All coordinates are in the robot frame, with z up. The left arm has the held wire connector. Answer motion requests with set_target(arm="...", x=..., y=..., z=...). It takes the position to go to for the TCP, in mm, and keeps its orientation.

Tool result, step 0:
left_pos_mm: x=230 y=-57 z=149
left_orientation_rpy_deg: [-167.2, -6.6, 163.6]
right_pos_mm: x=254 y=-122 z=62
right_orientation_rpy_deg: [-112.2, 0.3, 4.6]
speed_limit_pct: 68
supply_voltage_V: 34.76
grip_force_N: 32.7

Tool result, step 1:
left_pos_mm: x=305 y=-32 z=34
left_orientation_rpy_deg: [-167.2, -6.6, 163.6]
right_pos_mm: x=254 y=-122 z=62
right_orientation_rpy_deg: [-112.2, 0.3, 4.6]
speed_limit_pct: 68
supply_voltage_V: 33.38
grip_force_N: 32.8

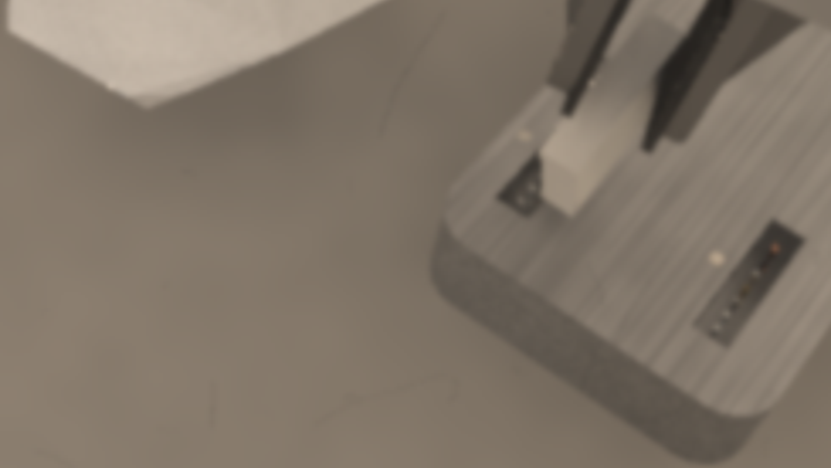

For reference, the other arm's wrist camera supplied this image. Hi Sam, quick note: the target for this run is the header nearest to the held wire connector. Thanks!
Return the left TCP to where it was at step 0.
set_target(arm="left", x=230, y=-57, z=149)
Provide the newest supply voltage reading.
33.38 V
